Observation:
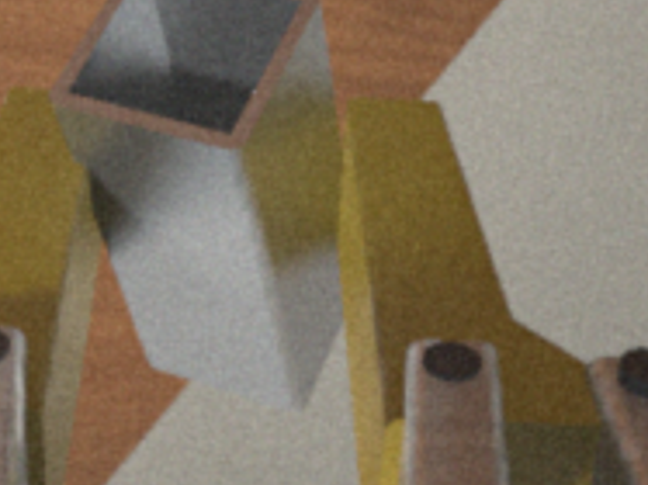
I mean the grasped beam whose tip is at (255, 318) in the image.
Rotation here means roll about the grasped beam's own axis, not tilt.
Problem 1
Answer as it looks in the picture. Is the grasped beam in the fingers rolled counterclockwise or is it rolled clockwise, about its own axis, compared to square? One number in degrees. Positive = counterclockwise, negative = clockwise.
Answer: -22.6
